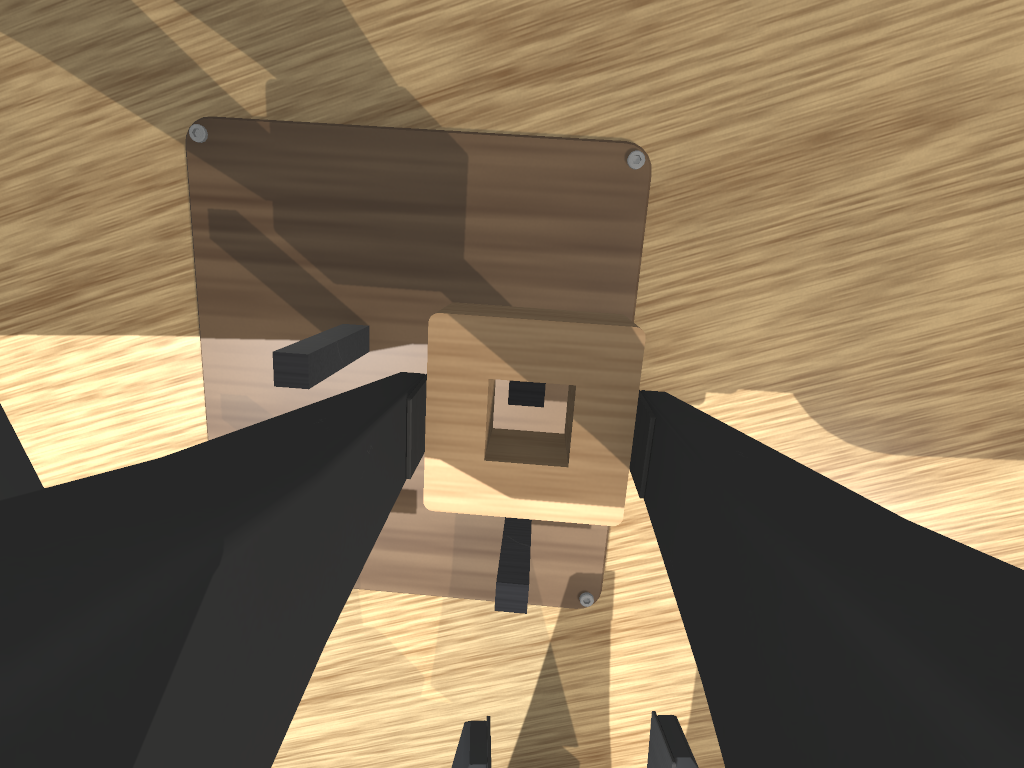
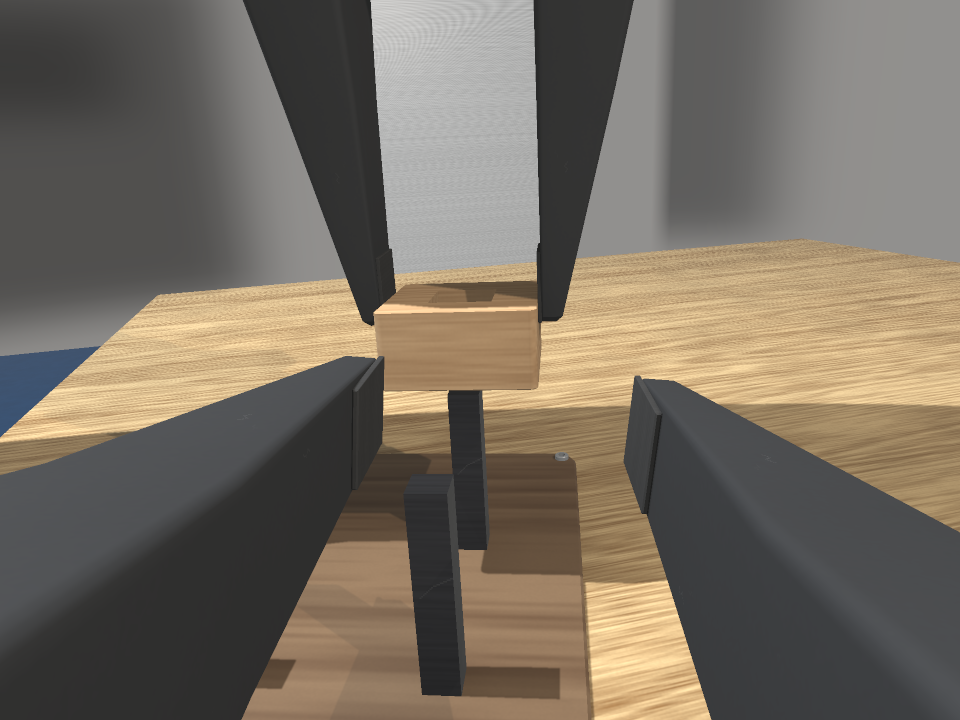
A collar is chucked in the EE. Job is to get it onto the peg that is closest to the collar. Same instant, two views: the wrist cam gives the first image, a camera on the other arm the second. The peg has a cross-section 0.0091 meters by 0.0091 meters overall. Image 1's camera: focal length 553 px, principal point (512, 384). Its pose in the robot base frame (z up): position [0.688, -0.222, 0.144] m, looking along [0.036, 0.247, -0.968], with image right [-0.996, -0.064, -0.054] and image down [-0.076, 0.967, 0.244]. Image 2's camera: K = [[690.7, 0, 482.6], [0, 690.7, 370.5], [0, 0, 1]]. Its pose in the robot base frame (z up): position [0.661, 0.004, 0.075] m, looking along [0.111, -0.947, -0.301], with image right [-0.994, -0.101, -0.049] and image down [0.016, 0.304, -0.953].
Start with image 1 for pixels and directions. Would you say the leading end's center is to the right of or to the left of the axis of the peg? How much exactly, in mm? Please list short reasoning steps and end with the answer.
Leading end at (531, 396), peg at (527, 388)
Gap along the axis ≈ 6.9 mm
Pushed straight on, it lands at (531, 389)
Its miss has a component of 4.6 px right
Scale that way ≈ 3.99 px/mm
Offset = 4.6 / 3.99 = 1.2 mm
=> 1.2 mm right
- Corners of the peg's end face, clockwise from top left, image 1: (510, 369), (546, 372), (543, 407), (507, 404)
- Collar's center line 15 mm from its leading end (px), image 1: (529, 414)
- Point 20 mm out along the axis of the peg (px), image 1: (524, 412)
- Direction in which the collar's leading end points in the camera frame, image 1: [0.05, -0.24, 0.97]
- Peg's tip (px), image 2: (464, 389)
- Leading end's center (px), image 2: (467, 367)
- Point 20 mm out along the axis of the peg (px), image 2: (460, 323)
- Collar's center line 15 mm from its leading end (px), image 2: (464, 316)
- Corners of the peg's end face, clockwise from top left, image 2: (451, 384), (481, 384), (478, 394), (447, 395)
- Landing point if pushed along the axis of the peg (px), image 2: (468, 389)

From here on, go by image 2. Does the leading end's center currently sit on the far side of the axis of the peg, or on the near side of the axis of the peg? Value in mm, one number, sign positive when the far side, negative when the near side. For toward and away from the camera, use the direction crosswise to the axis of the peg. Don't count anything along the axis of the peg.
-0.2
